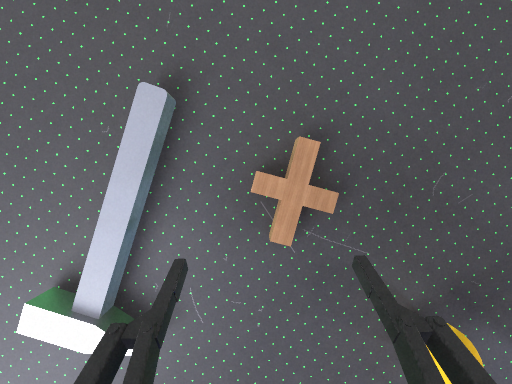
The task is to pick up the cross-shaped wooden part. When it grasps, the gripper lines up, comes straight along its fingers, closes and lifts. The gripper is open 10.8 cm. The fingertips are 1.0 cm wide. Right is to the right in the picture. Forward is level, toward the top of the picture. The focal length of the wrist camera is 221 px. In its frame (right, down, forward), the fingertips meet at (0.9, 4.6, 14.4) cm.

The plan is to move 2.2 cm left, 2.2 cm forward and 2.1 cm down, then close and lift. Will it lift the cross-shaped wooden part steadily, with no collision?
No.

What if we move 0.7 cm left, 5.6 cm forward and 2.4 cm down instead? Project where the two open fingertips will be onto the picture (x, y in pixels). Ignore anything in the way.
(185, 176) and (331, 174)

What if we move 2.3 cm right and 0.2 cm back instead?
(222, 266) and (387, 263)
